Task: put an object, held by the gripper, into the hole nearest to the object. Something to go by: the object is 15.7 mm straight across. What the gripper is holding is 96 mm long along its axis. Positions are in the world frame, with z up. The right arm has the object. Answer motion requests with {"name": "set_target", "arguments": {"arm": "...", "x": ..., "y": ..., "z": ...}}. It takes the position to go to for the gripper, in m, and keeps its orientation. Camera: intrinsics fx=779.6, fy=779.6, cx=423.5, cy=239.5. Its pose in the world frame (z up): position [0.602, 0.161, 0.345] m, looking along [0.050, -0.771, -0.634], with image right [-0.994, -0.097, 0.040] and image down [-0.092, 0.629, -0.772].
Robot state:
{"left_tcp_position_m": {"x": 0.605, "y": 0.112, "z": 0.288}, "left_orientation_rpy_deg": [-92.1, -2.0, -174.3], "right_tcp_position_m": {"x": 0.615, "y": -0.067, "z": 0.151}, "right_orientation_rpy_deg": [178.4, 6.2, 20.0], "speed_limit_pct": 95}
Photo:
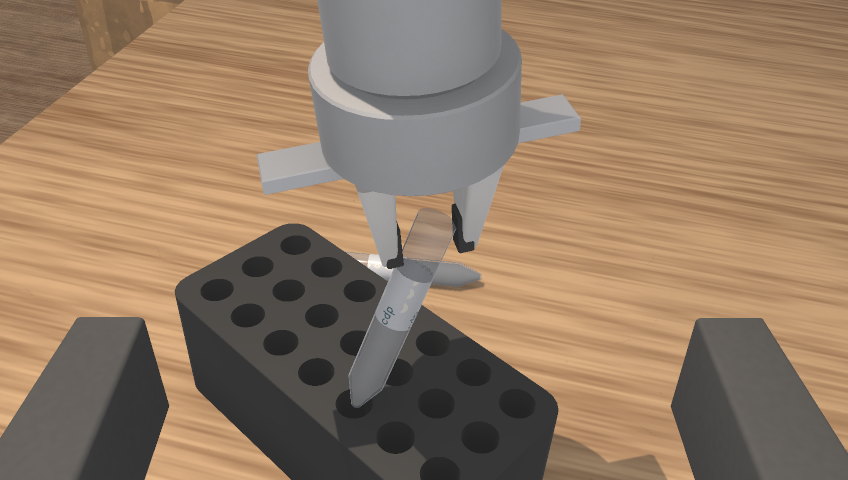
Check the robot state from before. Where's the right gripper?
{"x": 0.615, "y": -0.067, "z": 0.151}
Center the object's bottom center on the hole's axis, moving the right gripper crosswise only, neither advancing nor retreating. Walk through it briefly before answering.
Now at {"x": 0.615, "y": -0.067, "z": 0.151}
Move by {"x": 0.001, "y": -0.001, "z": 0.000}
x: 0.615 + 0.001 = 0.616
y: -0.067 - 0.001 = -0.068
z: 0.151 + 0.000 = 0.151
Answer: {"name": "set_target", "arguments": {"arm": "right", "x": 0.616, "y": -0.068, "z": 0.151}}
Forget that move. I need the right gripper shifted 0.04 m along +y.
{"name": "set_target", "arguments": {"arm": "right", "x": 0.615, "y": -0.027, "z": 0.151}}
